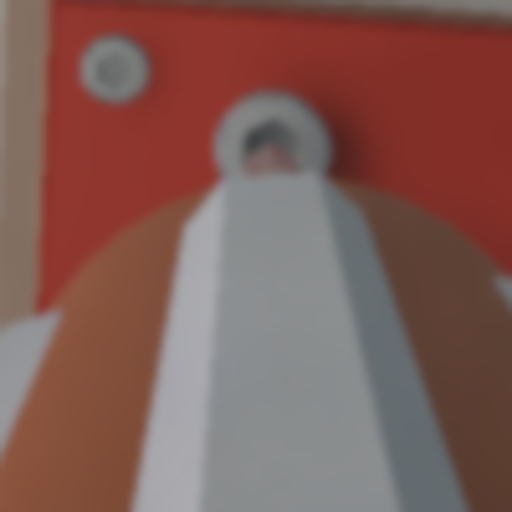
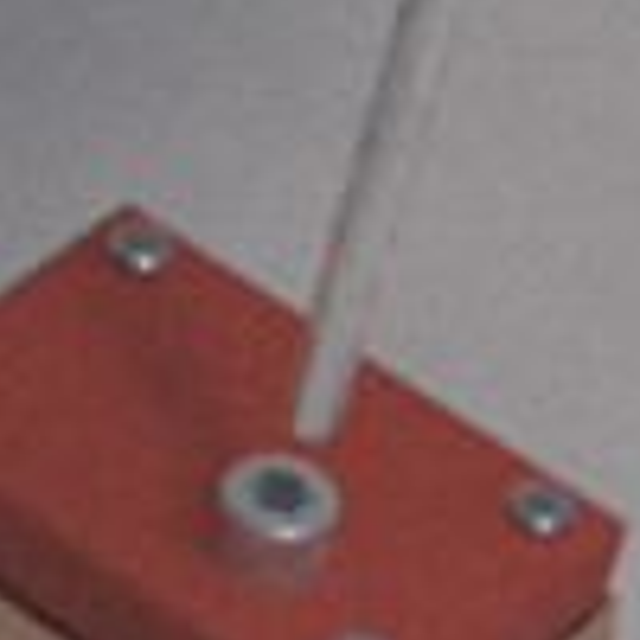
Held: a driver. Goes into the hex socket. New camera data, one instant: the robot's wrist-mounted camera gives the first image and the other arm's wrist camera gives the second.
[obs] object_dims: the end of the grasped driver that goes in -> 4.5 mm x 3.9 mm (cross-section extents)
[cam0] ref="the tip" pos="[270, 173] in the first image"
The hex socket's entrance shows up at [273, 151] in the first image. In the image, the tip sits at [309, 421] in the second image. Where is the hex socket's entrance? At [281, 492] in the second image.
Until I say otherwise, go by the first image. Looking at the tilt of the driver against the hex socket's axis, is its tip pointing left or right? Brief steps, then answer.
Tip at [270, 173]
50 mm back along its center line: [280, 308]
If it were straight, that would be at [307, 269]
The difference has a component of 27.4 px left
At about 19.63 px/mm, that's 27.4 / 19.63 = 1.4 mm
Its back end leans asin(1.4 / 50) = 2° that way, so its tip points right
Answer: Right
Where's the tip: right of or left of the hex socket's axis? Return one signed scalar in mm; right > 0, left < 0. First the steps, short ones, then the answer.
Tip at [270, 173], hex socket at [273, 151]
Gap along the axis ≈ 7.1 mm
Pushed straight in, it lands at [266, 164]
Its miss has a component of 6.5 px left
Scale that way ≈ 12.78 px/mm
Offset = 6.5 / 12.78 = 0.5 mm
Answer: -0.5
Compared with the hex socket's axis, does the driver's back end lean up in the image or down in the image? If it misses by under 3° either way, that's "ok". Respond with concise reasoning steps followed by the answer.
Tip at [270, 173]
50 mm back along its center line: [280, 308]
If it were straight, that would be at [307, 269]
The difference has a component of 38.5 px down in the image
At about 19.4 px/mm, that's 38.5 / 19.4 = 2.0 mm
Its back end leans asin(2.0 / 50) = 2° that way, so its tip points up in the image
Answer: ok
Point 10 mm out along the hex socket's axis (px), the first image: [278, 163]
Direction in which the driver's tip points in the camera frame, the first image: [-0.08, -0.23, 0.97]
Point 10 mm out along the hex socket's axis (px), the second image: [303, 397]
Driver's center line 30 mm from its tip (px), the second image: [400, 114]
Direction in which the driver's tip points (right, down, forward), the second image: [-0.22, 0.72, 0.66]
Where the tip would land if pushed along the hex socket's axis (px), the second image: [293, 488]
